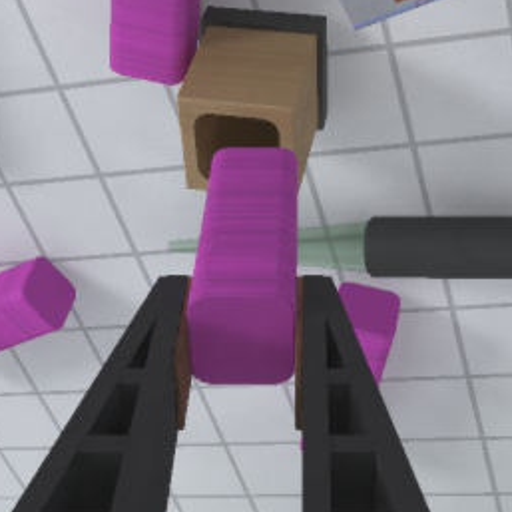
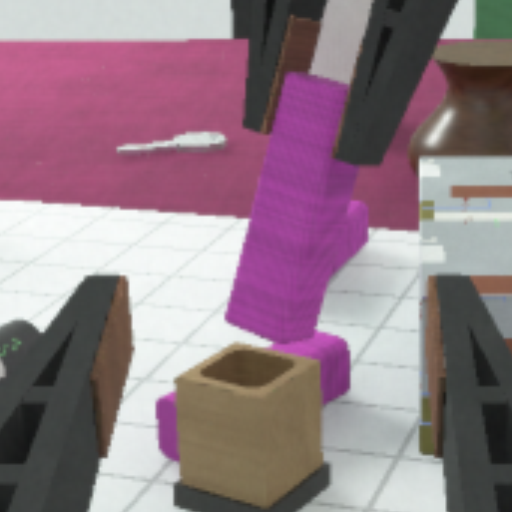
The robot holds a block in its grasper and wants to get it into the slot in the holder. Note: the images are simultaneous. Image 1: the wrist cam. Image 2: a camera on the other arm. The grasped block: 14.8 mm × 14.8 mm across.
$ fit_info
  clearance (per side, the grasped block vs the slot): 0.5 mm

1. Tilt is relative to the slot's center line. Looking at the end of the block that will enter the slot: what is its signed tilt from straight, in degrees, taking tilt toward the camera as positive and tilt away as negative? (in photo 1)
-17°

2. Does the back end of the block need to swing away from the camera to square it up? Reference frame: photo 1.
Yes

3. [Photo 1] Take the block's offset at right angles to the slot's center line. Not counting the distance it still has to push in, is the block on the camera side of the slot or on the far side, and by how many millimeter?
On the camera side, 1.8 mm.

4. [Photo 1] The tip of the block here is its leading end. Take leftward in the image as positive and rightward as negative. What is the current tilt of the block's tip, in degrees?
5°

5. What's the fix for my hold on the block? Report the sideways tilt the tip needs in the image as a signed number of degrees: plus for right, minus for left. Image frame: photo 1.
5°

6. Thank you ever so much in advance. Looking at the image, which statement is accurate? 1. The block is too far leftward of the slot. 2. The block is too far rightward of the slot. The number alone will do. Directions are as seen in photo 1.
2
